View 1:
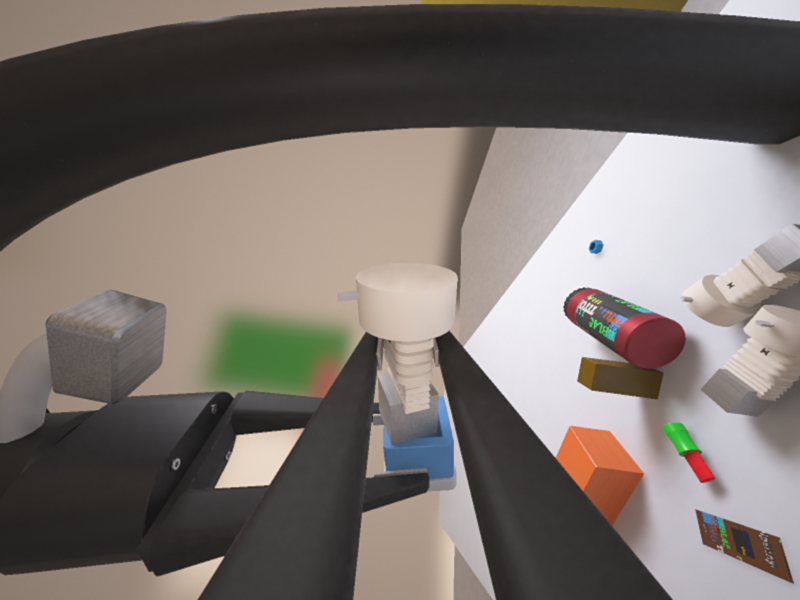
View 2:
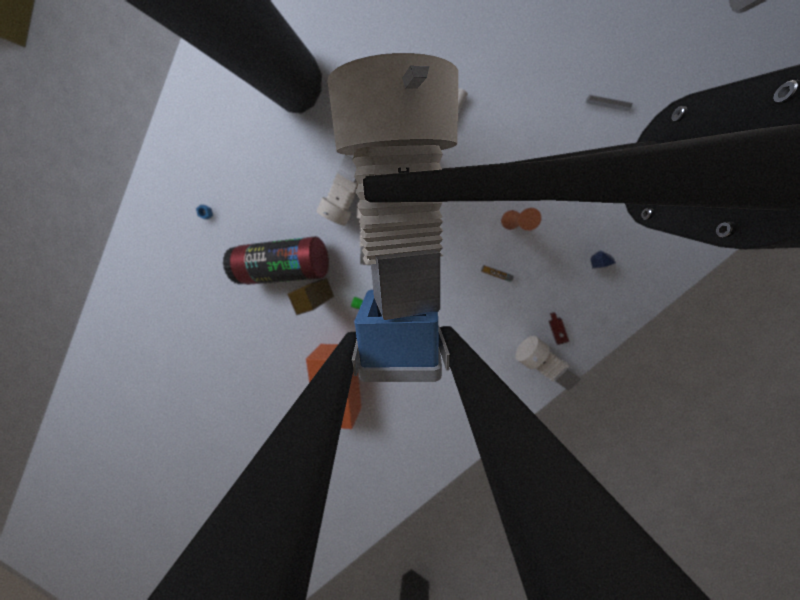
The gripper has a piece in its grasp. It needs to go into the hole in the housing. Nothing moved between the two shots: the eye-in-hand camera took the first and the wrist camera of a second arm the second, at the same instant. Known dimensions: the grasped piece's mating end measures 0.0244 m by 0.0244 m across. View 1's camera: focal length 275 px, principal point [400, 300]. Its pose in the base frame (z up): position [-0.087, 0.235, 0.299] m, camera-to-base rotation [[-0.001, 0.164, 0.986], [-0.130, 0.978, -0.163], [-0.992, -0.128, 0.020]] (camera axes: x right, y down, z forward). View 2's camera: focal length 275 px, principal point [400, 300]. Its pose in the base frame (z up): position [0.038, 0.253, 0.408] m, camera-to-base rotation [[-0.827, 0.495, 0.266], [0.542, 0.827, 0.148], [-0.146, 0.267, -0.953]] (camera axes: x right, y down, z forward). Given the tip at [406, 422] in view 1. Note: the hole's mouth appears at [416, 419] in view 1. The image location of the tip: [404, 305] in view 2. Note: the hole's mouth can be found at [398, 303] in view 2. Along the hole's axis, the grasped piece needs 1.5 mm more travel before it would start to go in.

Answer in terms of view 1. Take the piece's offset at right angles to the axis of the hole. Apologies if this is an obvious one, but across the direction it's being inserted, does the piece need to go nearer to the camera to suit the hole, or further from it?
further
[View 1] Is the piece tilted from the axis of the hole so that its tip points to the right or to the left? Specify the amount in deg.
3° left
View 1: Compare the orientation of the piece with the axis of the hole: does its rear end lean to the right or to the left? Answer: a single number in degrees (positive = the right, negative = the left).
3
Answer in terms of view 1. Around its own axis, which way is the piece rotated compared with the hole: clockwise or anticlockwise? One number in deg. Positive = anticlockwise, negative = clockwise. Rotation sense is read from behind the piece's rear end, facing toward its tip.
17
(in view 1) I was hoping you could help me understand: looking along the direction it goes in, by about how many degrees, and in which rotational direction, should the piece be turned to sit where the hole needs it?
17° clockwise
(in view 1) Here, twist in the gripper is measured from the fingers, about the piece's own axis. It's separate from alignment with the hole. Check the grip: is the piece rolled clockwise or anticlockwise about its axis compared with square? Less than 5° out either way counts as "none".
anticlockwise
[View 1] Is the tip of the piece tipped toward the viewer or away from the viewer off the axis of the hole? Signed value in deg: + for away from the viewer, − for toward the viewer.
0
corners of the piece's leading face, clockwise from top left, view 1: [380, 412], [418, 402], [435, 433], [392, 445]
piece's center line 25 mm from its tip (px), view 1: [406, 384]
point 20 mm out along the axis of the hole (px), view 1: [414, 389]
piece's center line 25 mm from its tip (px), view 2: [402, 250]
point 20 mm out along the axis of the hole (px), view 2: [395, 262]
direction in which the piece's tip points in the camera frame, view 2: [0.05, 0.92, 0.38]
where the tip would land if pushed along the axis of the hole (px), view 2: [405, 308]
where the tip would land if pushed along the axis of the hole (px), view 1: [406, 424]
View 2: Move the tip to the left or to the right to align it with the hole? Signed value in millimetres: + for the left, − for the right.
3
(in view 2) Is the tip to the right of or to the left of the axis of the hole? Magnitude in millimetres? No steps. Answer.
3 mm right
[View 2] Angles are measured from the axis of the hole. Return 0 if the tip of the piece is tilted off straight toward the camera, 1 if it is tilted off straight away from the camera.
0
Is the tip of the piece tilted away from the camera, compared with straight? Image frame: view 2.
No
